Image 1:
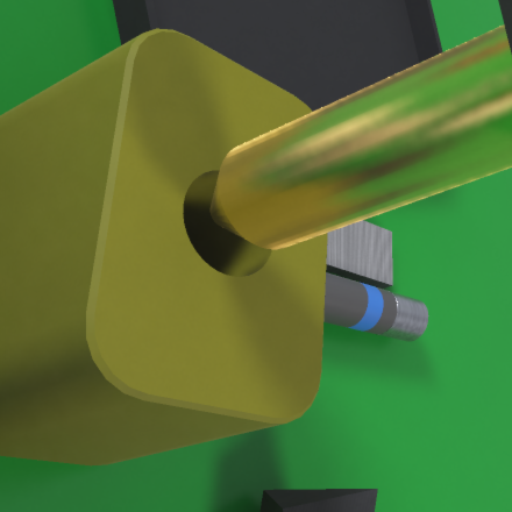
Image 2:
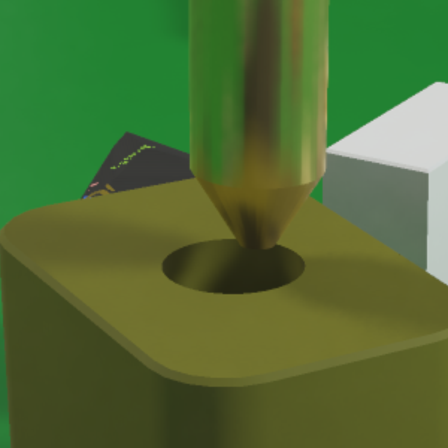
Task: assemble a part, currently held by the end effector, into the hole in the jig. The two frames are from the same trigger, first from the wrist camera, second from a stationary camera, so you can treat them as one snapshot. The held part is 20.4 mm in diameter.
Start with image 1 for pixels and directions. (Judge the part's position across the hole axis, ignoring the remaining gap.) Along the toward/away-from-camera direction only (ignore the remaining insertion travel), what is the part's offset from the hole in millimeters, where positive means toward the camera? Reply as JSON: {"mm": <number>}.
{"mm": 3.5}

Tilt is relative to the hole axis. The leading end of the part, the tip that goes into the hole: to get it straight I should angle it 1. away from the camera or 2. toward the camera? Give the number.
2

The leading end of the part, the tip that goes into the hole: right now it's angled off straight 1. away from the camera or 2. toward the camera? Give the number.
1

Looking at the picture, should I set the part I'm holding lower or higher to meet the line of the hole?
lower

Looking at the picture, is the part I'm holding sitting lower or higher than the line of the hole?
higher

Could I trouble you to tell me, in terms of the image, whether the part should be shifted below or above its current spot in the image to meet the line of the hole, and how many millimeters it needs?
Below, 2.4 mm
